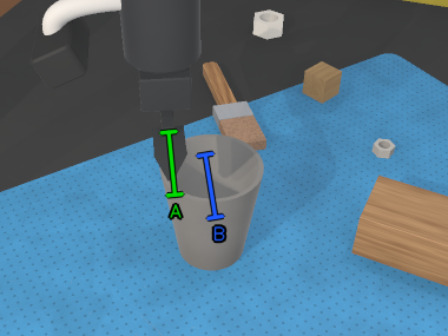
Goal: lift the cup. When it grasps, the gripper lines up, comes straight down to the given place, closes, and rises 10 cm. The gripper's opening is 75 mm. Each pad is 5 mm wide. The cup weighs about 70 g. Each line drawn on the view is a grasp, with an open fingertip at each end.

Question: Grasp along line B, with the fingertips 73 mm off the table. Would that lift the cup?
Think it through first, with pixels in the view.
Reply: Open fingertips: (205, 154) and (215, 217)
Way in: a finger hits the cup at (202, 136).
Answer: No
